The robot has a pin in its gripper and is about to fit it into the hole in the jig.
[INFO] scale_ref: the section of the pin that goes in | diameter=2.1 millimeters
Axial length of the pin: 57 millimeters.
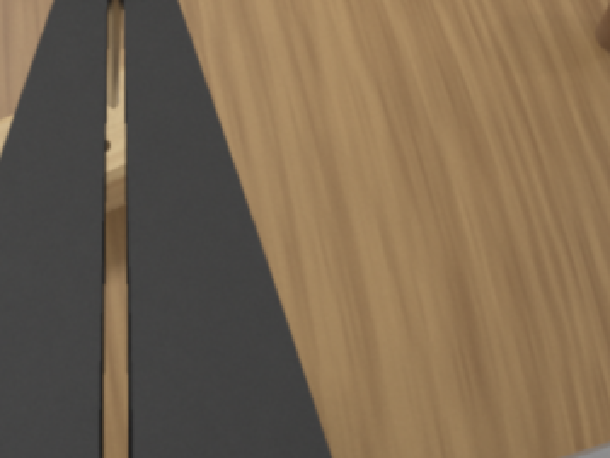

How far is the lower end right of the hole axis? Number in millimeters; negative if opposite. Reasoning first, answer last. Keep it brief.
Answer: Lower end at (113, 108), hole at (103, 145)
Gap along the axis ≈ 26.0 mm
Pushed straight in, it lands at (113, 155)
Its miss has a component of 9.5 px right
Scale that way ≈ 4.64 px/mm
Offset = 9.5 / 4.64 = 2.0 mm
Final answer: 2.0
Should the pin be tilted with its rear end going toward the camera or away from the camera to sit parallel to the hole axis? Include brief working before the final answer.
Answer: Lower end at (113, 108)
30 mm back along its center line: (114, 39)
If it were straight, that would be at (112, 29)
The difference has a component of 9.6 px toward the camera
At about 5.86 px/mm, that's 9.6 / 5.86 = 1.6 mm
Its rear end leans asin(1.6 / 30) = 3° that way, so its lower end points away from the camera
Final answer: Away
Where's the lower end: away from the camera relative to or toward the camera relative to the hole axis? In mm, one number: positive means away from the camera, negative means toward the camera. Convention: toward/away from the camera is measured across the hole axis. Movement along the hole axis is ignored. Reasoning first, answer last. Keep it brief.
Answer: Lower end at (113, 108), hole at (103, 145)
Gap along the axis ≈ 26.0 mm
Pushed straight in, it lands at (113, 155)
Its miss has a component of 10.2 px toward the camera
Scale that way ≈ 4.29 px/mm
Offset = 10.2 / 4.29 = 2.4 mm
Final answer: -2.4
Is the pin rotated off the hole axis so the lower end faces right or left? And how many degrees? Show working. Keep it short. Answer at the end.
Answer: Lower end at (113, 108)
30 mm back along its center line: (114, 39)
If it were straight, that would be at (112, 29)
The difference has a component of 2.1 px right
At about 6.72 px/mm, that's 2.1 / 6.72 = 0.3 mm
Its rear end leans asin(0.3 / 30) = 1° that way, so its lower end points left
Final answer: Left, 1°
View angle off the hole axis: 20°
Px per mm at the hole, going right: 4.6
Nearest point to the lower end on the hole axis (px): (101, 97)
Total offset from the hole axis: 3.1 mm
